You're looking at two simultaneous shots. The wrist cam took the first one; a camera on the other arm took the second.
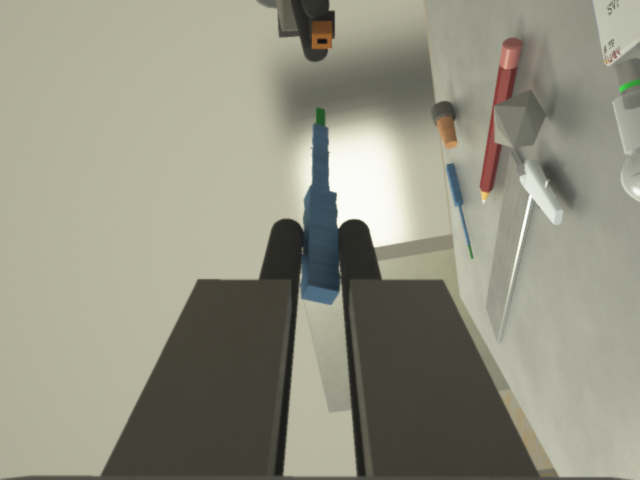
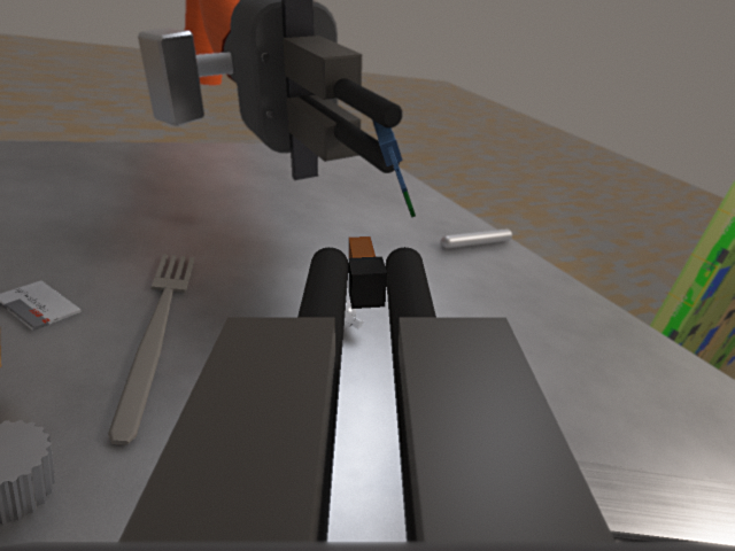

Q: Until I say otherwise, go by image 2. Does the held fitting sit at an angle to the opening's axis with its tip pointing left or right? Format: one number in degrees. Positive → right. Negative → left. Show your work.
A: Tip at (412, 212)
50 mm back along its center line: (393, 160)
If it were straight, that would be at (389, 160)
The difference has a component of 4.1 px right
At about 2.32 px/mm, that's 4.1 / 2.32 = 1.8 mm
Its rear end leans asin(1.8 / 50) = 2° that way, so its tip points left
Answer: -2
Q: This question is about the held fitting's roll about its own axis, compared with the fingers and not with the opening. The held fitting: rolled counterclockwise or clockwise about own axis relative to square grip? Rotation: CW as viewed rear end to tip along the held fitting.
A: clockwise
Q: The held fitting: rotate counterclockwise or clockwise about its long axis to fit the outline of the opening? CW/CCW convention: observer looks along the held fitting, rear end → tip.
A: counterclockwise
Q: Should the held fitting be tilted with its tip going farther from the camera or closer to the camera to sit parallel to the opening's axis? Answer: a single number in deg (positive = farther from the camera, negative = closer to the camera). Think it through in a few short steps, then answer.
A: Tip at (412, 212)
50 mm back along its center line: (393, 160)
If it were straight, that would be at (389, 160)
The difference has a component of 1.4 px farther from the camera
At about 2.15 px/mm, that's 1.4 / 2.15 = 0.7 mm
Its rear end leans asin(0.7 / 50) = 1° that way, so its tip points closer to the camera
Answer: 1
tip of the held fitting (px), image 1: (320, 109)
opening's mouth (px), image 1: (322, 41)
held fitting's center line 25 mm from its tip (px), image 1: (320, 142)
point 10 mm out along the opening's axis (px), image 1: (322, 50)
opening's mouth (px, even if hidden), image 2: (359, 248)
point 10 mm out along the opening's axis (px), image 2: (355, 233)
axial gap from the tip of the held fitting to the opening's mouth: 21.7 mm
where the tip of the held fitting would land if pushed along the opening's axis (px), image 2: (425, 243)
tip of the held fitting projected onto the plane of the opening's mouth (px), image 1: (320, 86)
